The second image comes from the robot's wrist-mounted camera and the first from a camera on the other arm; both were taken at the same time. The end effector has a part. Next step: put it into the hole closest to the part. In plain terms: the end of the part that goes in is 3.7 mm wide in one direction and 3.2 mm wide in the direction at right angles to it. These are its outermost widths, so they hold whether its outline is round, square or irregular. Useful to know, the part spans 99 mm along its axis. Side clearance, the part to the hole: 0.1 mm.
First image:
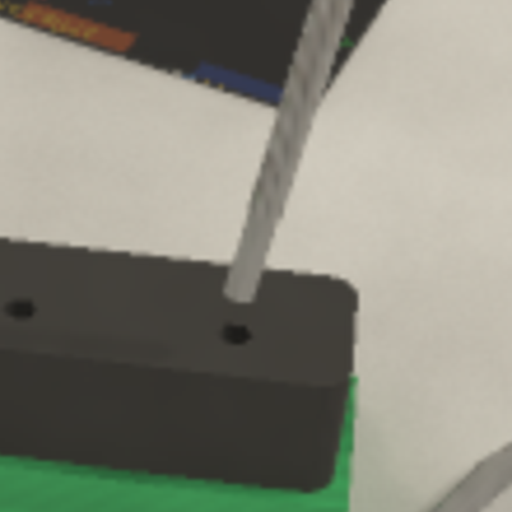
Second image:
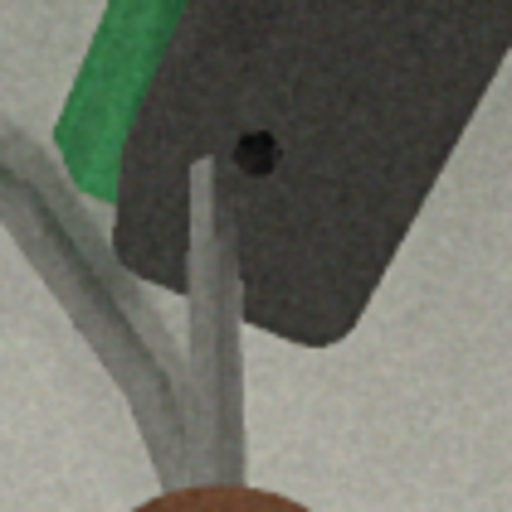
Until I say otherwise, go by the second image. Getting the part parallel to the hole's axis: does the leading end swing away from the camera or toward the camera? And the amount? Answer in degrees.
Away, 11.1 deg
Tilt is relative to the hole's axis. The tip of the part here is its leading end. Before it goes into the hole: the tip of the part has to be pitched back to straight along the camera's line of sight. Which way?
Away from the lens
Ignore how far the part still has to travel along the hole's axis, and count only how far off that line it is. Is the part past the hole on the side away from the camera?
No
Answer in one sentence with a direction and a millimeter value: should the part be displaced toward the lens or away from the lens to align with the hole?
It should be displaced 1.7 mm away from the lens.
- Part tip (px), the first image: [238, 295]
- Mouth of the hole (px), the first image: [234, 334]
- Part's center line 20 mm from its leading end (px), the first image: [292, 124]
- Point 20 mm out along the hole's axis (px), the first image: [254, 175]
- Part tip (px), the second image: [211, 174]
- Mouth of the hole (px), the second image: [257, 153]
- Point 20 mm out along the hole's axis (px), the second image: [259, 273]
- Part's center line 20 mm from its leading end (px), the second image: [215, 351]
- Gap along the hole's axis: 7.7 mm
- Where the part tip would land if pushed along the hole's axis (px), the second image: [212, 131]
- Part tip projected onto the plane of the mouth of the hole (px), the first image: [230, 354]
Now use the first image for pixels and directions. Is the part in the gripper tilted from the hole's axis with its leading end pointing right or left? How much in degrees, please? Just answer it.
Left, 9.6 deg
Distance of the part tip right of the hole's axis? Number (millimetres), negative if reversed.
-0.2
